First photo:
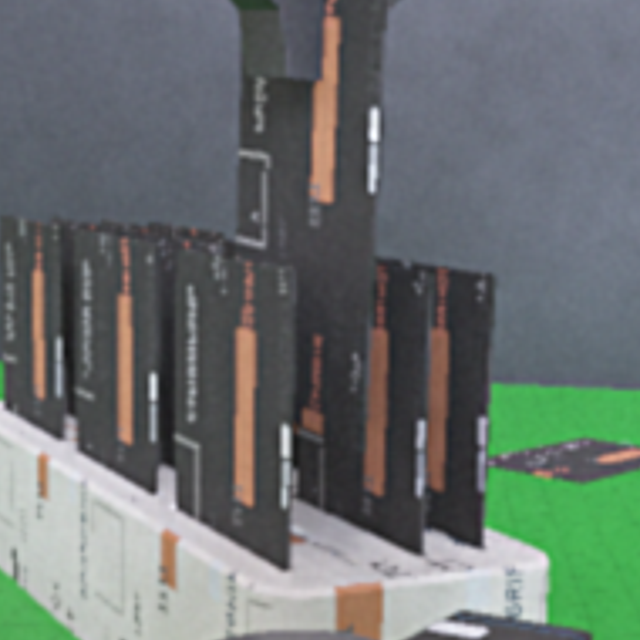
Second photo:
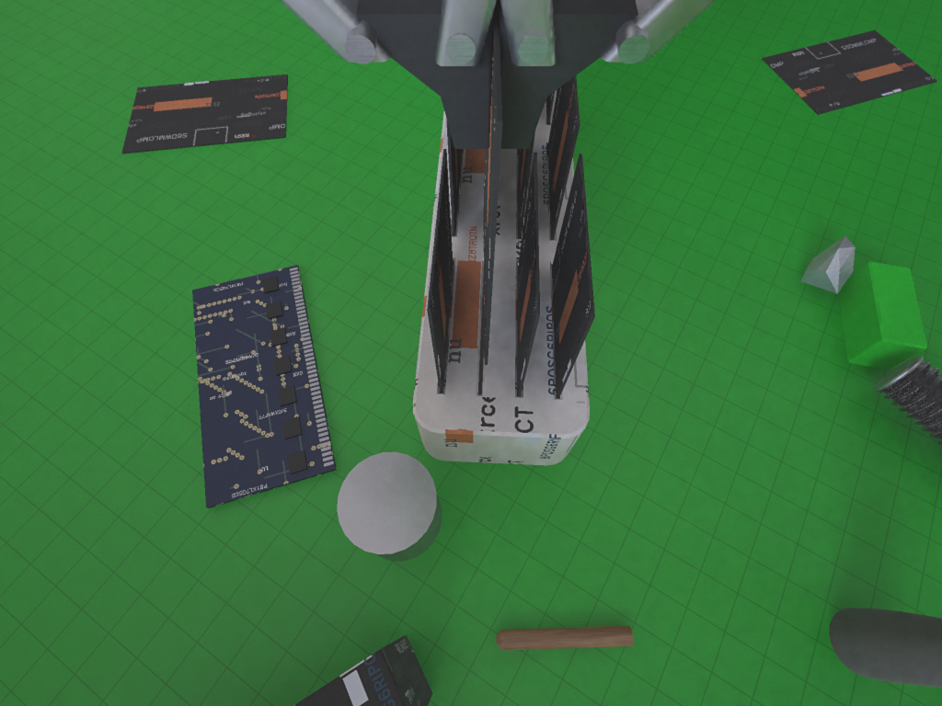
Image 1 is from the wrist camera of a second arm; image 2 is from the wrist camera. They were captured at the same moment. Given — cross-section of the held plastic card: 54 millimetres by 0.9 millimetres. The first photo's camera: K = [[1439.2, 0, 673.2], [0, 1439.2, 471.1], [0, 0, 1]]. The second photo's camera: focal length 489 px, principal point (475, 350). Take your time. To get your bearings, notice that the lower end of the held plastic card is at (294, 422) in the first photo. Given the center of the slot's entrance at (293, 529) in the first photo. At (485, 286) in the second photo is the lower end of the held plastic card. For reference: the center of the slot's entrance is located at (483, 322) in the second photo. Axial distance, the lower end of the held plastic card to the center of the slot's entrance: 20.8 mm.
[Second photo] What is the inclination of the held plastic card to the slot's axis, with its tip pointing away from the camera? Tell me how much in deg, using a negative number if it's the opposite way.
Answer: 3

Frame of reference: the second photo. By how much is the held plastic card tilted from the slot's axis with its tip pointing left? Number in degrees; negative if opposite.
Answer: 0

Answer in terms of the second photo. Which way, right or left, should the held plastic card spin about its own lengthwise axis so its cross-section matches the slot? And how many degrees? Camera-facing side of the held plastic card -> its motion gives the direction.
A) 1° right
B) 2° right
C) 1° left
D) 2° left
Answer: D

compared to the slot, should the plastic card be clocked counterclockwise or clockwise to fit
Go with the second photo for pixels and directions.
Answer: clockwise

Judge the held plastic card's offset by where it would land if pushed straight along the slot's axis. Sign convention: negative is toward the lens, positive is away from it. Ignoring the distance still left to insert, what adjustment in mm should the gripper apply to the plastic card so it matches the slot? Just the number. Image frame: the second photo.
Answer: -1.1
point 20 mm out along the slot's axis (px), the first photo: (295, 427)
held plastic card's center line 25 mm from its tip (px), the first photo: (299, 291)
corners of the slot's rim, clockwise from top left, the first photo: (237, 502), (244, 502), (358, 561), (351, 562)
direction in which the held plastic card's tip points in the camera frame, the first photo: [-0.09, 0.97, 0.22]
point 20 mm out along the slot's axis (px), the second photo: (484, 291)
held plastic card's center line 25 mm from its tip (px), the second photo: (487, 238)
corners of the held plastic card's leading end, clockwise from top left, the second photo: (483, 221), (486, 221), (487, 360), (484, 360)
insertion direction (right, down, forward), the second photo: [-0.01, 0.45, 0.89]
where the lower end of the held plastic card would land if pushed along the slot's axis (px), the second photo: (483, 319)
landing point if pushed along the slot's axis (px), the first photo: (292, 528)

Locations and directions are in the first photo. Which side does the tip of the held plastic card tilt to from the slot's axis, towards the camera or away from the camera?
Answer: away
